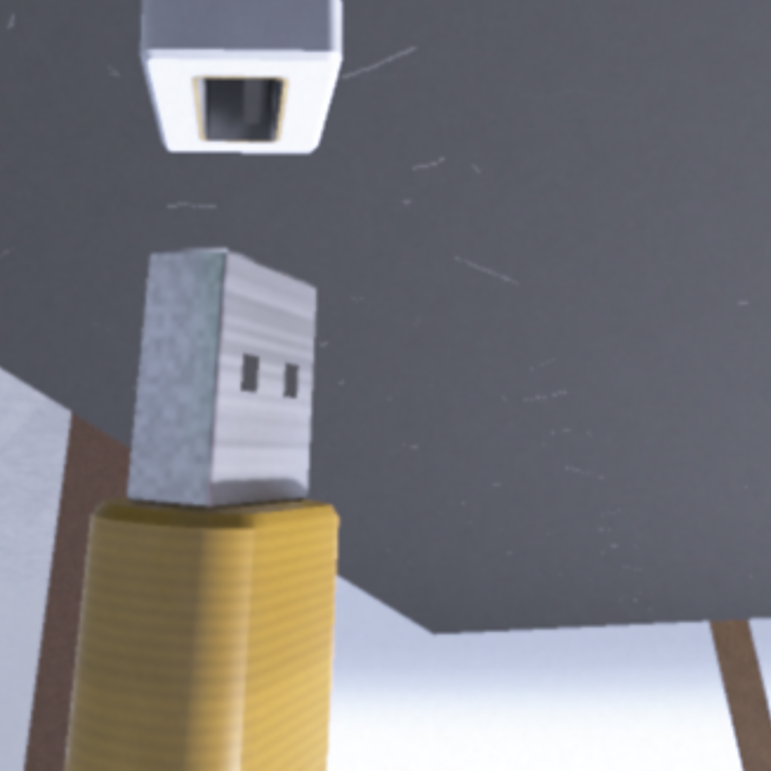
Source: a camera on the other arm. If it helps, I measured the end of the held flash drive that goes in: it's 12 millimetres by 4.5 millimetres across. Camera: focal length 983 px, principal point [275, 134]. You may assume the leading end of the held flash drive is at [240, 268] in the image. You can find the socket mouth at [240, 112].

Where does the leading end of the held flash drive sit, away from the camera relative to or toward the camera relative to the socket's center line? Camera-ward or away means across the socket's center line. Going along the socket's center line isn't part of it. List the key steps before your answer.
Tip at [240, 268], socket at [240, 112]
Gap along the axis ≈ 9.8 mm
Pushed straight in, it lands at [241, 98]
Its miss has a component of 13.9 px toward the camera
Scale that way ≈ 5.42 px/mm
Offset = 13.9 / 5.42 = 2.6 mm
Answer: toward

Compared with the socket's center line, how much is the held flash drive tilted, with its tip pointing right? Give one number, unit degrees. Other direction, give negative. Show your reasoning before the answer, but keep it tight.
Tip at [240, 268]
20 mm back along its center line: [212, 676]
If it were straight, that would be at [235, 677]
The difference has a component of 23.0 px left
At about 20.54 px/mm, that's 23.0 / 20.54 = 1.1 mm
Its tail end leans asin(1.1 / 20) = 3° that way, so its tip points right
Answer: 3

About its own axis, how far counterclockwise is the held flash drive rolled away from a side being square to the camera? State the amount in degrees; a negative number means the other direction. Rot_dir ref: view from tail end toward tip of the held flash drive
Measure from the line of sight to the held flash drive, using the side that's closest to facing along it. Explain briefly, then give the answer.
Across its tip, its midline runs from [203, 269] to [277, 268]
Square to the camera, that would run from [198, 266] to [281, 271]
So it's rolled about 26° counterclockwise
Answer: 26

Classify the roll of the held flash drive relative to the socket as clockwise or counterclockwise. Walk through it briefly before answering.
Across its tip, its midline runs from [203, 269] to [277, 268]
Matched to the socket, that would run from [198, 266] to [281, 271]
So it's rolled about 26° counterclockwise
Answer: counterclockwise

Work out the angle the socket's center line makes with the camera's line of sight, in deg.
72°

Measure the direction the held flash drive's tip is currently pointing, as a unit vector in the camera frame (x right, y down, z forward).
[0.06, -0.96, 0.29]

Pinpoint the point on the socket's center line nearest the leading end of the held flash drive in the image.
[238, 275]
